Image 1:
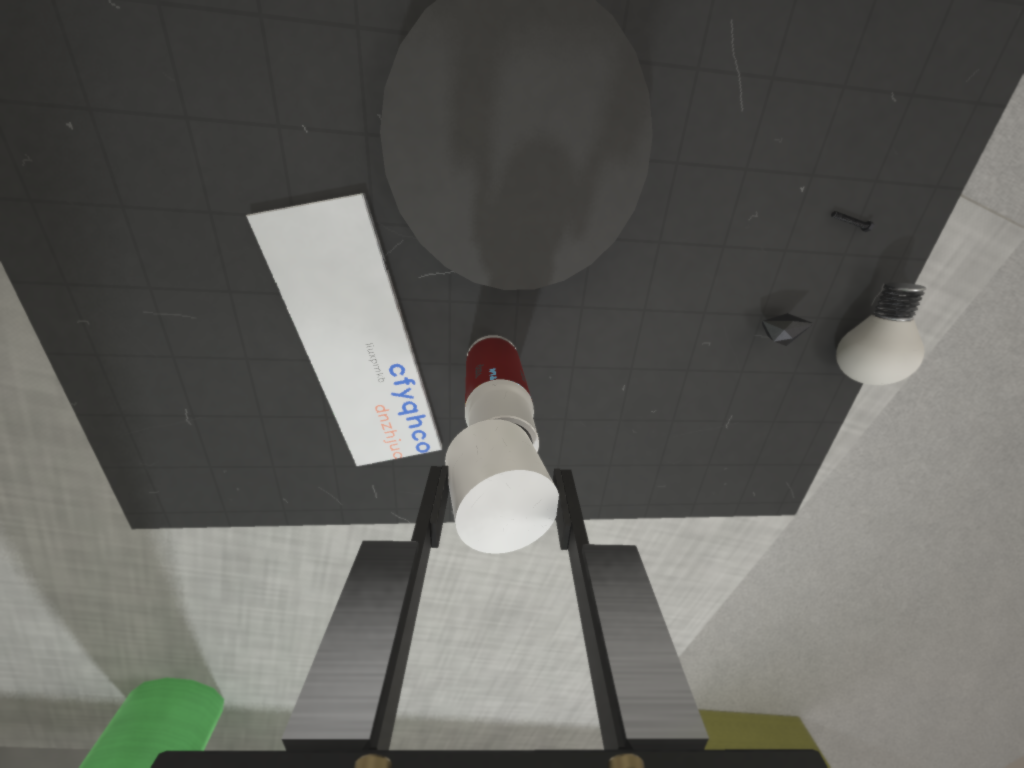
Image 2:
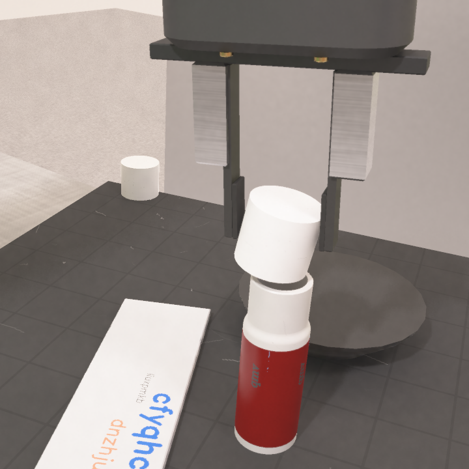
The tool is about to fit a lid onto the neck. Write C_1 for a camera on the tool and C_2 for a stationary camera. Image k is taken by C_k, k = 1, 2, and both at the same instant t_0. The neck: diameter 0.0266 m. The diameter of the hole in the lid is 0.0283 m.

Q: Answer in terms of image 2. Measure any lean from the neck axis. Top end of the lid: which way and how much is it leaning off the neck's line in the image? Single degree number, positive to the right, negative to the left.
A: 9°
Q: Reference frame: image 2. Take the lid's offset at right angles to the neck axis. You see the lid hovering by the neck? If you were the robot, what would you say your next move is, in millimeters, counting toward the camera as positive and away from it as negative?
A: +1.1 mm
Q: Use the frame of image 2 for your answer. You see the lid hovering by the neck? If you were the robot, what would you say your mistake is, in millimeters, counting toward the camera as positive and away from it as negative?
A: -1.1 mm
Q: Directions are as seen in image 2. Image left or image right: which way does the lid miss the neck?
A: Image left
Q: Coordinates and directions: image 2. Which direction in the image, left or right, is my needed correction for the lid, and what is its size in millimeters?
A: Right, 5.5 mm
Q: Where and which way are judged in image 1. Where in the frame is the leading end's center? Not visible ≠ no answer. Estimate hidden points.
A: [489, 457]
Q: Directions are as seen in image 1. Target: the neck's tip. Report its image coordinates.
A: [503, 446]
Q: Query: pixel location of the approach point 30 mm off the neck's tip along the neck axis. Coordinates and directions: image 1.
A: [511, 504]
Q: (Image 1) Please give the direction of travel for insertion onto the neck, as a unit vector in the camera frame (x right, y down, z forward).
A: [-0.09, -0.44, 0.89]
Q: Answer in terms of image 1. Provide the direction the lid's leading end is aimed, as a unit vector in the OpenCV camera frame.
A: [-0.26, -0.42, 0.87]
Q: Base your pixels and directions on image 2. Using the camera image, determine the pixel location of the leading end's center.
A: [270, 262]
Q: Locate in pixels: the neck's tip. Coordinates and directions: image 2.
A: [282, 277]
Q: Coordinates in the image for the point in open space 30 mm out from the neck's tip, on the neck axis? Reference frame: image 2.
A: [289, 212]
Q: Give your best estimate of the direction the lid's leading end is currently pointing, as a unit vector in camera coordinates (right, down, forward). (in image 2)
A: [-0.22, 0.86, 0.47]
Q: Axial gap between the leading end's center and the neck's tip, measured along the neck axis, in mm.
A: 5.9 mm
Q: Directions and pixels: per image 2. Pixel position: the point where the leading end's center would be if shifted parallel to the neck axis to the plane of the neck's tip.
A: [269, 274]
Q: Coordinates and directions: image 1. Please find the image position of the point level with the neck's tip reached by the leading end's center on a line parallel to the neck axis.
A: [488, 447]
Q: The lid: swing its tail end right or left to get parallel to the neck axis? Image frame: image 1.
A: Left
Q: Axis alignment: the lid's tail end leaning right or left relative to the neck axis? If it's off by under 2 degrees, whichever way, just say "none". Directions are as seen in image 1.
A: Right
